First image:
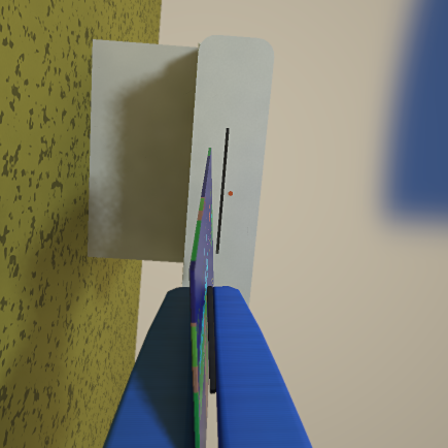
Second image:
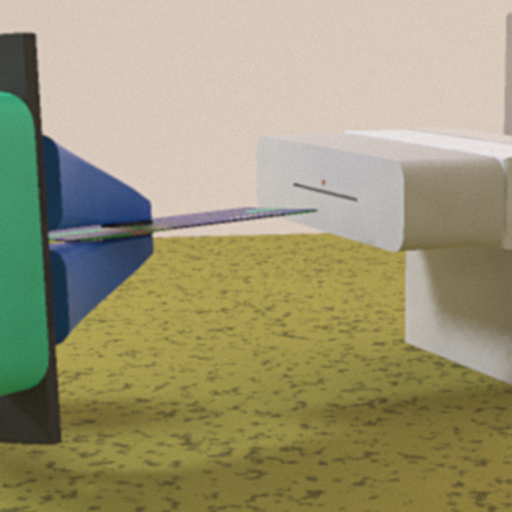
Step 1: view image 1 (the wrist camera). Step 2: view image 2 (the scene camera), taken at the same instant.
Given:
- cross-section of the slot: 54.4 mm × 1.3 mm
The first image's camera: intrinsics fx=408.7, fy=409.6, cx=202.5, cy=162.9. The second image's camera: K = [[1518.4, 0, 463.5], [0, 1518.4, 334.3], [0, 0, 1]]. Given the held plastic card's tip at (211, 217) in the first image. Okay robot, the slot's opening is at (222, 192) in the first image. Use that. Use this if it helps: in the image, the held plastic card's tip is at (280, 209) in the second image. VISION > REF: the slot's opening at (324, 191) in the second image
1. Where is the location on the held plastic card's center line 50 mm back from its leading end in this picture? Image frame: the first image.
(205, 293)
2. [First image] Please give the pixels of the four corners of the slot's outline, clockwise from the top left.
(225, 130), (229, 130), (218, 251), (215, 251)
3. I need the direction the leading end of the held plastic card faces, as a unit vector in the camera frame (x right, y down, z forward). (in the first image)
[0.05, -0.26, 0.96]
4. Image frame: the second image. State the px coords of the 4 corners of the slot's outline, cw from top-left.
(294, 182), (356, 197), (356, 201), (294, 186)
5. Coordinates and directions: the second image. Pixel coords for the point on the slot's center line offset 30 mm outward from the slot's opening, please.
(245, 195)
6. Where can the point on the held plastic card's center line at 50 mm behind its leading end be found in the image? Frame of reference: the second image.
(146, 225)
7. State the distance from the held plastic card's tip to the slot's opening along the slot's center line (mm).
19 mm
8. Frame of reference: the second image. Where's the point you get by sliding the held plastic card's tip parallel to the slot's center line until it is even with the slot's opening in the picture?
(329, 206)
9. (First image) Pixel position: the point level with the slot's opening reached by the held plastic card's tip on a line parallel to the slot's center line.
(210, 203)
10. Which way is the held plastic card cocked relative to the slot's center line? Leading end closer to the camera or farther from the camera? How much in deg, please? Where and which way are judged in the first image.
closer, 4.2°
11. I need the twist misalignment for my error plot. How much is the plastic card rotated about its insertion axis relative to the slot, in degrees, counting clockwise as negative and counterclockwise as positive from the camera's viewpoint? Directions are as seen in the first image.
5.3°
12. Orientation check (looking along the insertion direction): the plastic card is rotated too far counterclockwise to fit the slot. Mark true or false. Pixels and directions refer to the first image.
True
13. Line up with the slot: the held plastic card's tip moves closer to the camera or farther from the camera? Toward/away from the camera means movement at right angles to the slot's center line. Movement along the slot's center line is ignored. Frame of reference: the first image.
closer
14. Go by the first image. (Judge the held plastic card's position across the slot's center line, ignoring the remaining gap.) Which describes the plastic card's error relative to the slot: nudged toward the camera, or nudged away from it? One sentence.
It's nudged away from the camera.
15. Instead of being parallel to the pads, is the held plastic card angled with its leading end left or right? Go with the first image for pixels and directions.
right
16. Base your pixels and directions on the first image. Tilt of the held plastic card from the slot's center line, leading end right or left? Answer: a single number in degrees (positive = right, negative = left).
4.1
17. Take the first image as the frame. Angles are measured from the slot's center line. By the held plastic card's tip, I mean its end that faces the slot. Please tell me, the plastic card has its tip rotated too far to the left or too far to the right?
Too far to the right.
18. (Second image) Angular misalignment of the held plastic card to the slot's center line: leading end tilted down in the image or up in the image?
up
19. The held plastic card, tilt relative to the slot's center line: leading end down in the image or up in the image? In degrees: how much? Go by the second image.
up, 3.7°
